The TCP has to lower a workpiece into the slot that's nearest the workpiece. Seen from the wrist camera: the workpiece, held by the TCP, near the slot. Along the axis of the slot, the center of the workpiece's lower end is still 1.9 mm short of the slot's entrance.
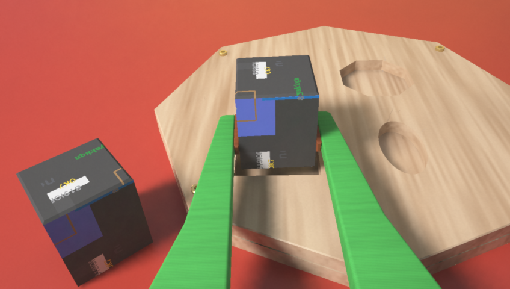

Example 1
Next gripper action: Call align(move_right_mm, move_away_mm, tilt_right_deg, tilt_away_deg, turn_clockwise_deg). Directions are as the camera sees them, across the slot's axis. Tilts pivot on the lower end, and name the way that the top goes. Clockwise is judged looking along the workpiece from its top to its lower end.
align(0.4, 1.4, 0, 0, 3)

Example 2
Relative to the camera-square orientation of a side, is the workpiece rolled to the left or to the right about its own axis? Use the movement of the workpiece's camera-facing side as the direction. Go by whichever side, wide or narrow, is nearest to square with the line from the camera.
Right

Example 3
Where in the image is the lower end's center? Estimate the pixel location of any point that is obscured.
(275, 145)

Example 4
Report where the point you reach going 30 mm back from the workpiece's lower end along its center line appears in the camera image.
(274, 80)

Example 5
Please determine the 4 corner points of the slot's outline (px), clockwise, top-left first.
(238, 123), (314, 122), (321, 175), (233, 175)

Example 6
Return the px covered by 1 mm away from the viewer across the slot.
1.6

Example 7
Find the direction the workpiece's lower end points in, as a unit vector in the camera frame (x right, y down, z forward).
[0.04, 0.77, 0.64]

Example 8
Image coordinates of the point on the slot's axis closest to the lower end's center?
(276, 143)

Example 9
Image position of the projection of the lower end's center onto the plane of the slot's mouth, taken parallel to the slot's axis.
(275, 149)

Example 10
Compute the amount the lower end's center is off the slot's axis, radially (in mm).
1.5 mm
